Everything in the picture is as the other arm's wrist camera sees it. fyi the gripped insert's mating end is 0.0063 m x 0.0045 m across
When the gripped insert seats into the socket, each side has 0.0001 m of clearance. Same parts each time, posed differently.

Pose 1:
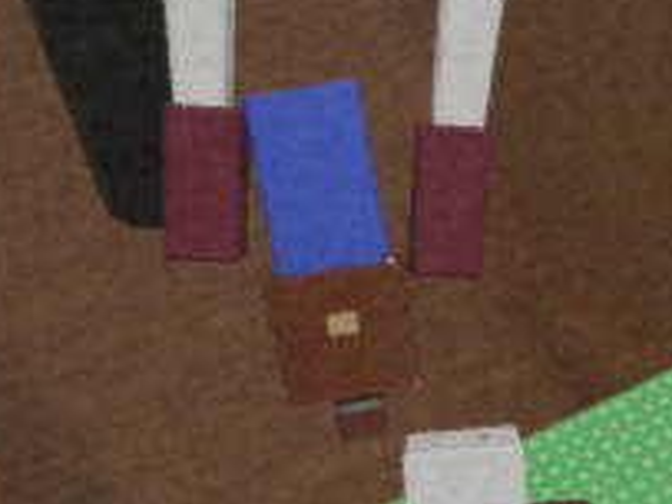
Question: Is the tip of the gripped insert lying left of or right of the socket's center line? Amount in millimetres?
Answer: left, 10.5 mm
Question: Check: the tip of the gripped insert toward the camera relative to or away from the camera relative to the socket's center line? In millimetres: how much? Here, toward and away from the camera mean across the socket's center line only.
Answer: away, 5.0 mm
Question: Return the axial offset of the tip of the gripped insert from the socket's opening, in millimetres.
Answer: 0.4 mm

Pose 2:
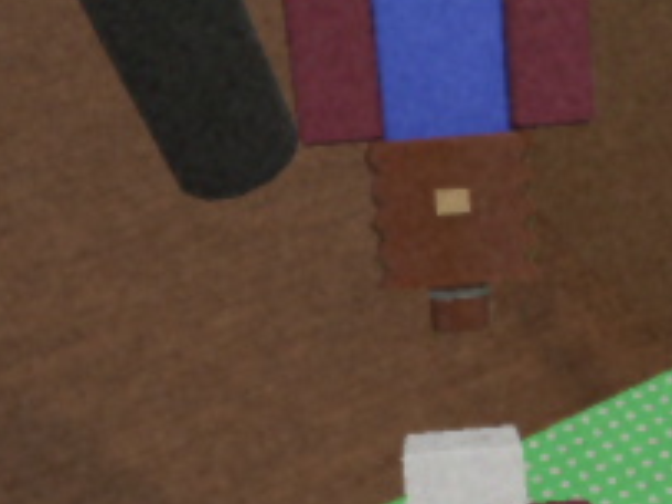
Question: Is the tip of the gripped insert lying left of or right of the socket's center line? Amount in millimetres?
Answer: right, 1.1 mm
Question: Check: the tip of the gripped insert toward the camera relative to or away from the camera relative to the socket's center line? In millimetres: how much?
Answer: toward, 4.6 mm
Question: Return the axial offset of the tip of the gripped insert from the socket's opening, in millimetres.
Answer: 12.8 mm

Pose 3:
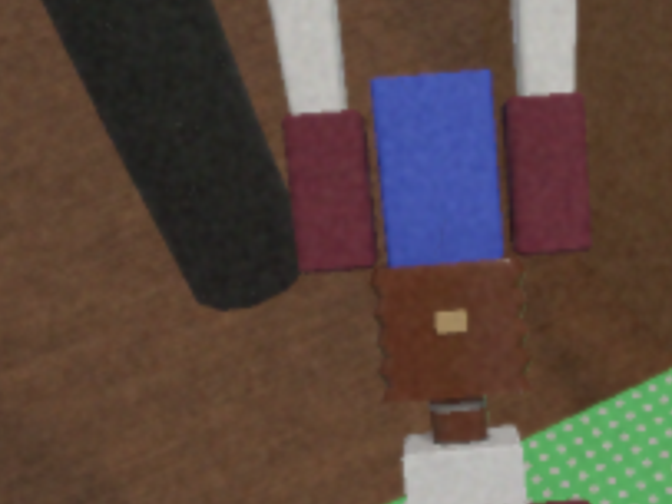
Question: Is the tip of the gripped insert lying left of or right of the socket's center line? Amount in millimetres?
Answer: left, 0.1 mm
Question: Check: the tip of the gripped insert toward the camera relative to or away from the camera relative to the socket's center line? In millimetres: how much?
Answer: toward, 0.1 mm
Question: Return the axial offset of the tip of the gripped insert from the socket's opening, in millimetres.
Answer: 0.2 mm

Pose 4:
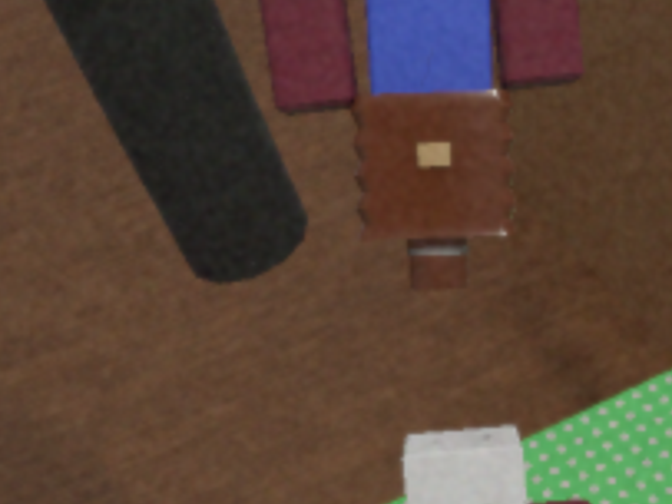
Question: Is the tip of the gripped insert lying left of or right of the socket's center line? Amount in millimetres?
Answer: left, 0.9 mm
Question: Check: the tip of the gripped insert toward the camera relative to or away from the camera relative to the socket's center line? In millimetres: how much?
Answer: toward, 1.4 mm
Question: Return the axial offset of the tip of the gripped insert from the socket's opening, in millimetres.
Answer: 16.7 mm

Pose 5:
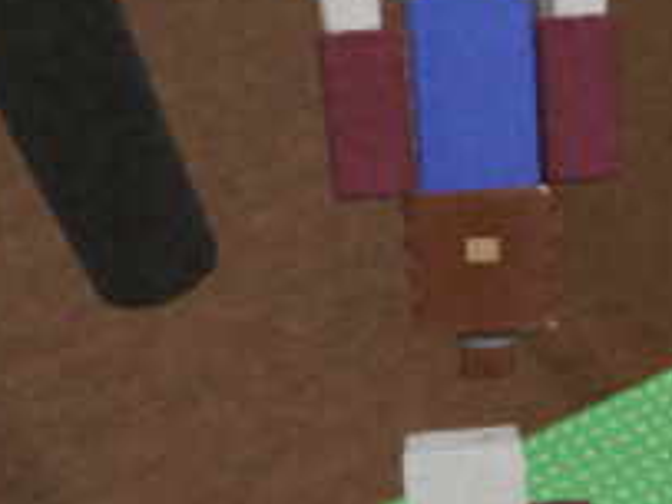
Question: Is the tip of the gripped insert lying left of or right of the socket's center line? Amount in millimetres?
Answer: right, 3.7 mm
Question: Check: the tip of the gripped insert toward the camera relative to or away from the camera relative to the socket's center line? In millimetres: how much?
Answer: toward, 2.9 mm
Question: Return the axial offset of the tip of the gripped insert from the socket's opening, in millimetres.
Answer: 7.2 mm

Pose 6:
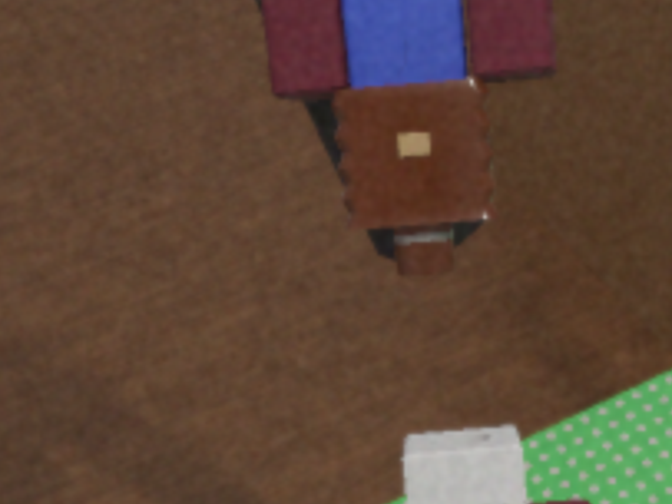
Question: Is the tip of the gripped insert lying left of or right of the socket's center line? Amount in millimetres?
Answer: left, 2.1 mm
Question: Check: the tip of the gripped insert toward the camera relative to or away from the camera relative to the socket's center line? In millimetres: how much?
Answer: away, 3.0 mm
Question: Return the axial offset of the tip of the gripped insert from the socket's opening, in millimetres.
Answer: 18.0 mm

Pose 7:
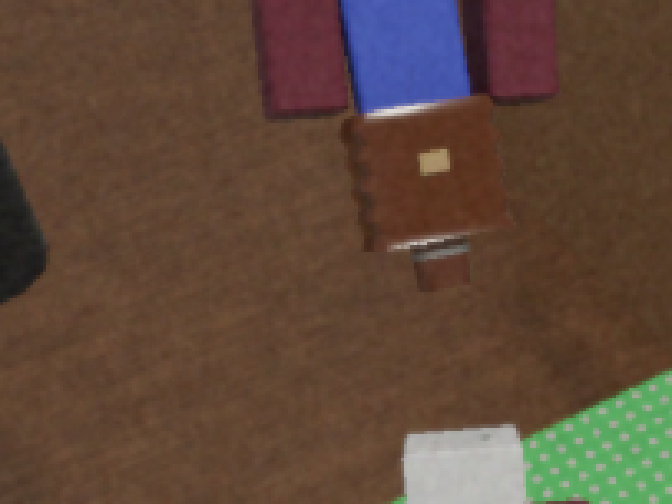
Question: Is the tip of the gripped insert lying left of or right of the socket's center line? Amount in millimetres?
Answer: left, 0.2 mm
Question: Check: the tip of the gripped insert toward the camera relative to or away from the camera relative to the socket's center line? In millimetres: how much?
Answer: away, 6.0 mm
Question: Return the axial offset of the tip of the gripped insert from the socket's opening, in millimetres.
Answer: 16.1 mm
